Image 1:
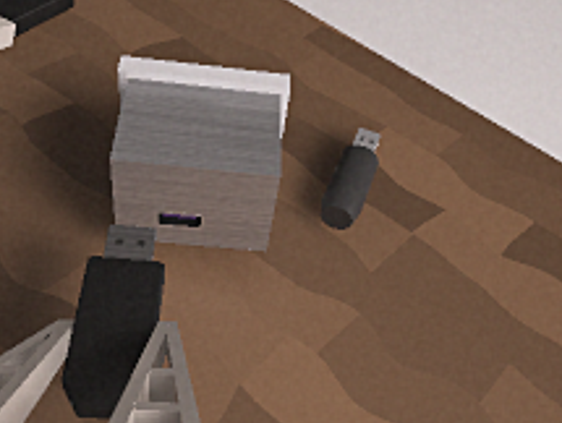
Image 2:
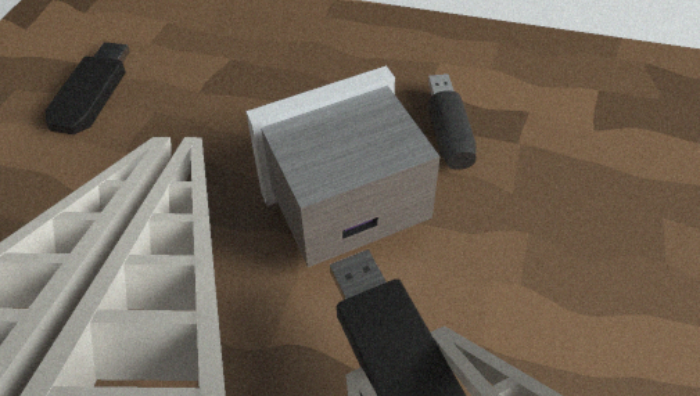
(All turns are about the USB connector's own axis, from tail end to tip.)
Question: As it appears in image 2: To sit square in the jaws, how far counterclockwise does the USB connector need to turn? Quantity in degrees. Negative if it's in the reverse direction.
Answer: 7

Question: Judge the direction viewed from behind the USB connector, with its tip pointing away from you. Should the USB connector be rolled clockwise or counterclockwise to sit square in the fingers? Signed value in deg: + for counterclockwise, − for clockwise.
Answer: 7
